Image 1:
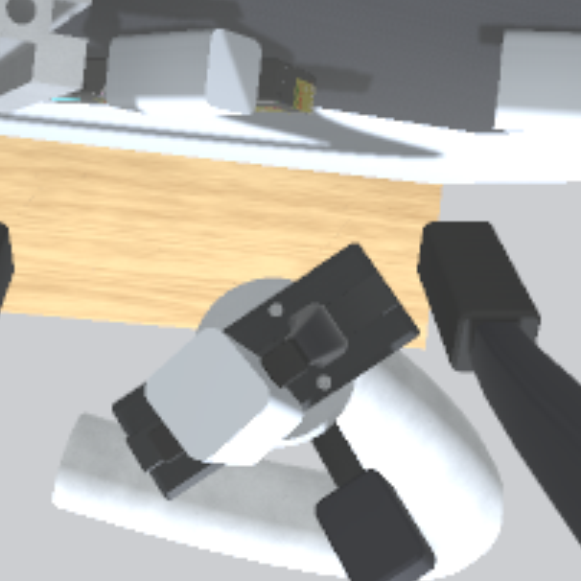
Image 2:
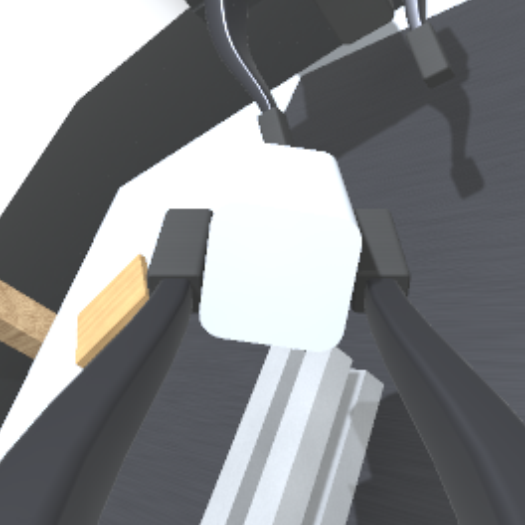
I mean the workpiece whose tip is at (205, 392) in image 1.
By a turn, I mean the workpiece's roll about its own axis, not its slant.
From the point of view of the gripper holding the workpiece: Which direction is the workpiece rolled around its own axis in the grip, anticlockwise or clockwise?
Clockwise
